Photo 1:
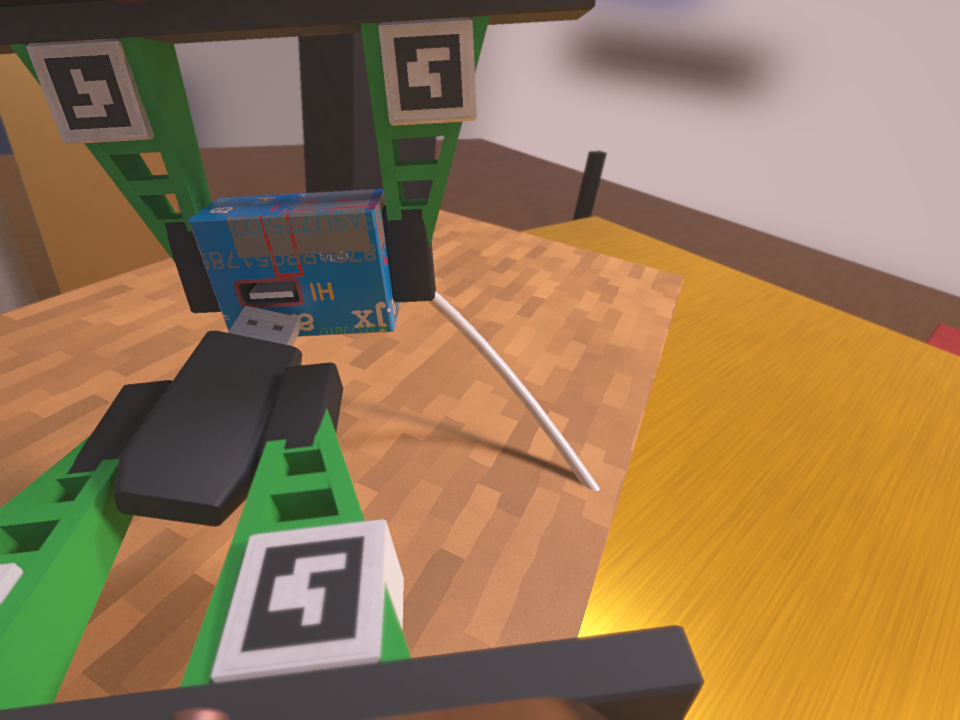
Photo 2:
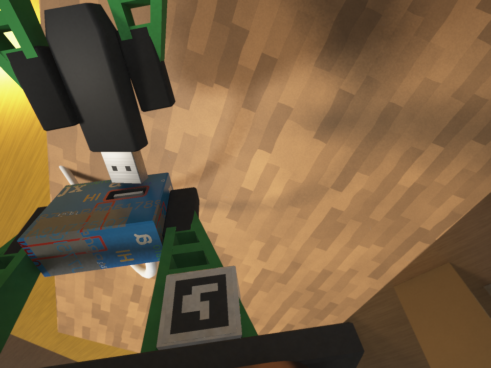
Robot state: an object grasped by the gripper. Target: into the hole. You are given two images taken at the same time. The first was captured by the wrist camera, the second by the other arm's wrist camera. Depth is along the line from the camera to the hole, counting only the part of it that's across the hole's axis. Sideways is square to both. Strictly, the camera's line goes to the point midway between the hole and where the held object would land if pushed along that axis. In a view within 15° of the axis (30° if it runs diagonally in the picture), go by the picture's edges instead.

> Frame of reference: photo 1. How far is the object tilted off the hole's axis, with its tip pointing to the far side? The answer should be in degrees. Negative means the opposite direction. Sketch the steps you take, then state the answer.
If it were straight, the object would be seen about 35° from end-on
It's seen about 38° from end-on
Its back end leans 38 - 35 = 3° to the far side, so its tip points to the near side
Answer: -3
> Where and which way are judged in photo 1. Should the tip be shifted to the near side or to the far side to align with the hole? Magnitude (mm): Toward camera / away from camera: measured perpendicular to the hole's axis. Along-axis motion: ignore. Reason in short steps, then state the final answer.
Photo 1: tip at [272, 319], hole at [269, 293]
Photo 2: tip at [130, 180], hole at [126, 193]
Let g be the gap along the axis, d the offset away from photo 1's camera, and s the offset to the right in photo 1
s ≈ 3.7 mm
In photo 1 it looks 4.4 mm out along the axis: 0.54 g + 0.84 d - 0.02 s = 4.4
In photo 2 it looks 3.8 mm out along the axis: 0.88 g + 0.18 d + 0.45 s = 3.8
Solving: g = 1.5 mm, d = 4.3 mm
Answer: 4.3 mm to the near side
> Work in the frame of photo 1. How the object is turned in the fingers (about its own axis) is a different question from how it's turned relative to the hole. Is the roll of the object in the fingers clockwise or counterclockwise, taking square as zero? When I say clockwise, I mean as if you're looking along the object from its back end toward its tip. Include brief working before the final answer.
Across its tip, its midline runs from [244, 313] to [300, 325]
Square in the fingers, that would run from [246, 321] to [299, 317]
So it's rolled about 20° clockwise
Answer: clockwise
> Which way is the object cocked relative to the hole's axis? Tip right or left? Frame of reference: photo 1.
left
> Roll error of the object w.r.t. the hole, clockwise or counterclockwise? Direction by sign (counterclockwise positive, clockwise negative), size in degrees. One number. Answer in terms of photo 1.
-18
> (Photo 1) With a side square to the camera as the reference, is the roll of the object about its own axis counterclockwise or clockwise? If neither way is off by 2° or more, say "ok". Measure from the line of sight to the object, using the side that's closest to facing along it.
counterclockwise
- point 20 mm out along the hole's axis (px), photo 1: [235, 339]
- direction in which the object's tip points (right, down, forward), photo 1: [-0.02, -0.61, 0.79]
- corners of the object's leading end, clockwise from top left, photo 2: [111, 183], [119, 177], [148, 177], [141, 184]
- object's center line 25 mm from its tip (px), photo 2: [106, 108]
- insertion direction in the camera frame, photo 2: [0.09, 0.84, 0.54]
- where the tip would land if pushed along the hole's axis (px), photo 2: [131, 184]
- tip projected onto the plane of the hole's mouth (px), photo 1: [274, 315]
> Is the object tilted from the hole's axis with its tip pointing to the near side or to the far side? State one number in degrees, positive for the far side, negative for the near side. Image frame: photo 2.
-4
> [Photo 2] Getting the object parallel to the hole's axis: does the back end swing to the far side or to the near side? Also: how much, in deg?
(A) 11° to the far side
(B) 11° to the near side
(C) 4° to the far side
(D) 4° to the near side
D
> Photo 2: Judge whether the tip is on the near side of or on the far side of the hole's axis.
far side
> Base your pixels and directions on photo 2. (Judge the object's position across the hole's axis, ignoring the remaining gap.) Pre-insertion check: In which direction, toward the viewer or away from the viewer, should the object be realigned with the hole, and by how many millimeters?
Toward the viewer, 5.1 mm
